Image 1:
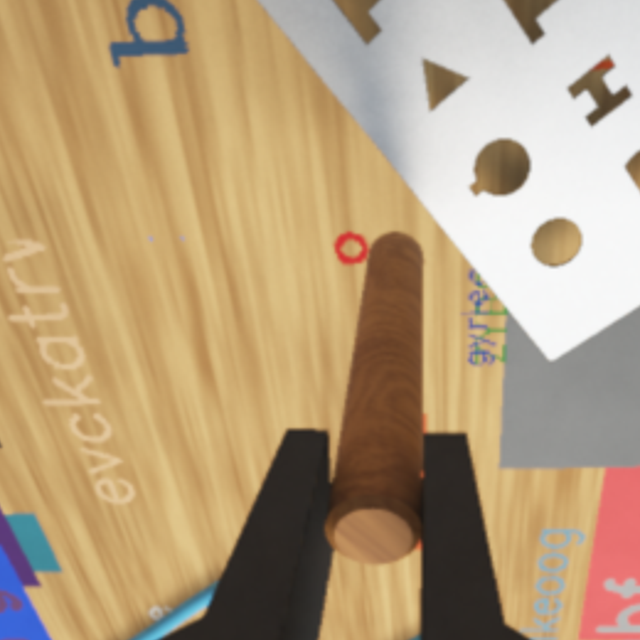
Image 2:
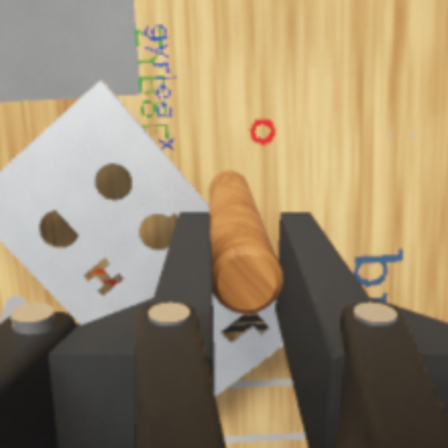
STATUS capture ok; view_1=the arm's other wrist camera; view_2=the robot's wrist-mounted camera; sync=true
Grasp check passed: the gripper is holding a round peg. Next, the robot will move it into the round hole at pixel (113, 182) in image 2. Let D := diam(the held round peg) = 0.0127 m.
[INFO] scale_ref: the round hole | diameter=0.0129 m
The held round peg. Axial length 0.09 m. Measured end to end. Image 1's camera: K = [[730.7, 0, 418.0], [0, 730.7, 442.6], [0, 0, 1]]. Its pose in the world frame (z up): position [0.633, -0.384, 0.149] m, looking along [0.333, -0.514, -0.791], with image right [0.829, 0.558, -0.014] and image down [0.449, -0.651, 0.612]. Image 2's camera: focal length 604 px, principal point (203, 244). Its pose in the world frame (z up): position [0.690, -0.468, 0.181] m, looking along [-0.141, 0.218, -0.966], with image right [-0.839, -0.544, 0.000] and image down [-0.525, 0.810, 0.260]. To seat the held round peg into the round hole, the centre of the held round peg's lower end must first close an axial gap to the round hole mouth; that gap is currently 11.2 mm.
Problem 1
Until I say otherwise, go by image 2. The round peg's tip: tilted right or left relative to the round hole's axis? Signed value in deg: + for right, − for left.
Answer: 0

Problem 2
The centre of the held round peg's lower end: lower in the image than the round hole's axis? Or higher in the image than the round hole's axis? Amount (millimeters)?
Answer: Lower, 0.5 mm

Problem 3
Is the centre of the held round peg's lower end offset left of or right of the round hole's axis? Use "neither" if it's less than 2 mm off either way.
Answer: Right

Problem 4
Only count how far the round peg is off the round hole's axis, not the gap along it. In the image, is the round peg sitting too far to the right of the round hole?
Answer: Yes

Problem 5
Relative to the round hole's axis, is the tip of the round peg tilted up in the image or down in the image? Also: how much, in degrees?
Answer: 0 degrees
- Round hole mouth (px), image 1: (556, 242)
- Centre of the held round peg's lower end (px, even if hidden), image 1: (396, 256)
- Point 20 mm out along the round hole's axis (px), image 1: (569, 279)
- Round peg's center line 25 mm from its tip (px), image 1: (392, 306)
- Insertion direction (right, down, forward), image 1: [0.01, -0.61, 0.79]
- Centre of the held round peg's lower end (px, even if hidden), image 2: (228, 189)
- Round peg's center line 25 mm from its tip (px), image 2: (231, 205)
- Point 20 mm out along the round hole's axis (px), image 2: (104, 192)
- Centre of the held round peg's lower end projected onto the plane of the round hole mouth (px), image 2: (227, 183)
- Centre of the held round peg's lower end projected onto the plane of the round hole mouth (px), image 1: (397, 237)

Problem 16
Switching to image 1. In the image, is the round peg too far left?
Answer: Yes
